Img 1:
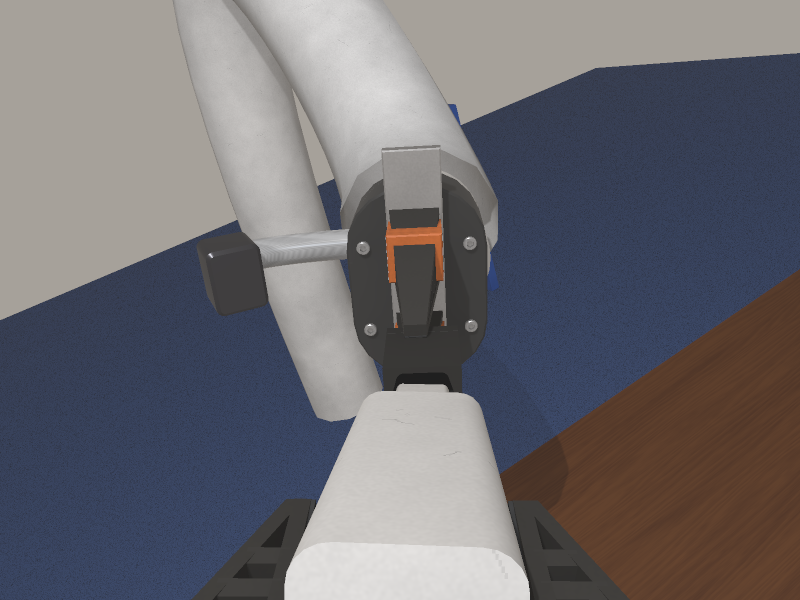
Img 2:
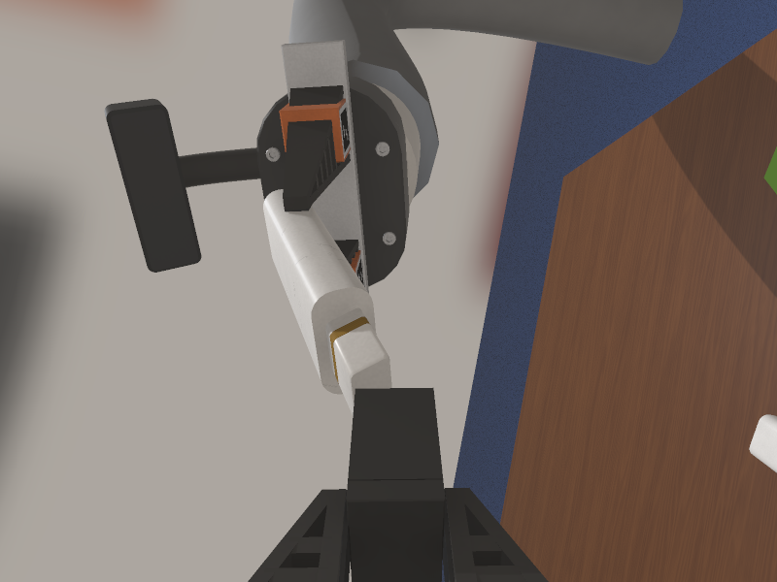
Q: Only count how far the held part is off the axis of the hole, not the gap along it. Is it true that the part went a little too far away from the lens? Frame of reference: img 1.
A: No
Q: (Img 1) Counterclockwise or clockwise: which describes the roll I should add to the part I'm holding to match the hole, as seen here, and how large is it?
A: Counterclockwise, 3°.
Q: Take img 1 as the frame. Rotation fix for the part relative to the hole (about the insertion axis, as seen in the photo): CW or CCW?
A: CCW
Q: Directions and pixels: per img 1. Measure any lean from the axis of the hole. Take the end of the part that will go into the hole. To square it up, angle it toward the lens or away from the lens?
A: Toward the lens
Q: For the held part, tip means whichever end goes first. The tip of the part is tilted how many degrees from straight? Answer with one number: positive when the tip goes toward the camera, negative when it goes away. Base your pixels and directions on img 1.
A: -19°
